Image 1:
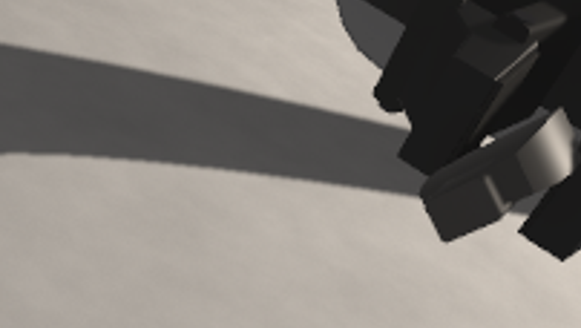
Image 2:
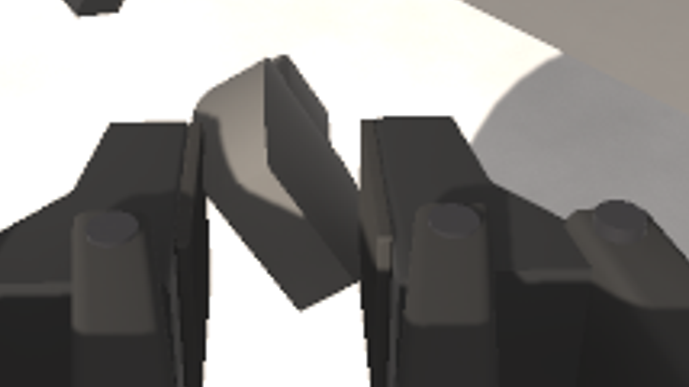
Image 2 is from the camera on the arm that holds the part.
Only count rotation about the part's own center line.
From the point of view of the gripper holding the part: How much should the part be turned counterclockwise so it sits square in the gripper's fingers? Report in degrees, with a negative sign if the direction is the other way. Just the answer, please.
-31
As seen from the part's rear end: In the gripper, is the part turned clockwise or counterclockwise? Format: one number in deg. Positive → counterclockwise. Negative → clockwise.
31
